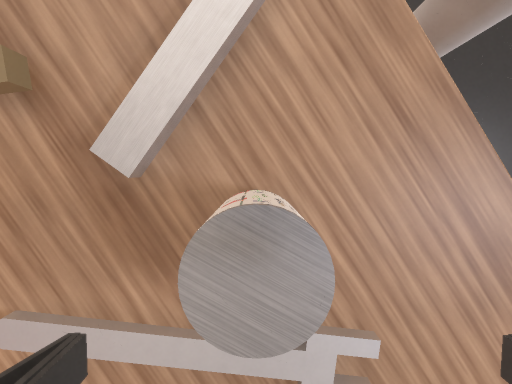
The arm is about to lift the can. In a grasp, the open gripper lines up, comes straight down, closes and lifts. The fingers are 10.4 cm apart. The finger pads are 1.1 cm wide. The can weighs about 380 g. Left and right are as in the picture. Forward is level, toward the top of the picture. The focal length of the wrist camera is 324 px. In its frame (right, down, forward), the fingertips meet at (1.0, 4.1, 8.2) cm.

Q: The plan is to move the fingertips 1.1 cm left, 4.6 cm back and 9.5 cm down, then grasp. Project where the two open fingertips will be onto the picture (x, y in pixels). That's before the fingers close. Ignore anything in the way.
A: (158, 336) and (346, 336)

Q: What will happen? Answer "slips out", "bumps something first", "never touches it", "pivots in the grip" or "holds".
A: slips out
